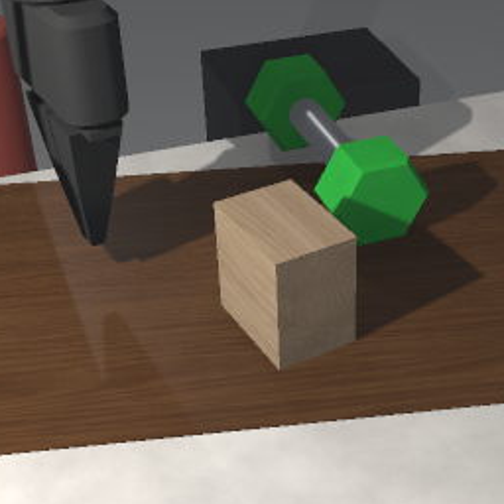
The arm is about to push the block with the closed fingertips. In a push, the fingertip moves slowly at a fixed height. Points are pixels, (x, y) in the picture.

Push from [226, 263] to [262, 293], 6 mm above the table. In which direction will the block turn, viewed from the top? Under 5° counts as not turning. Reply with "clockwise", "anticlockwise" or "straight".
straight
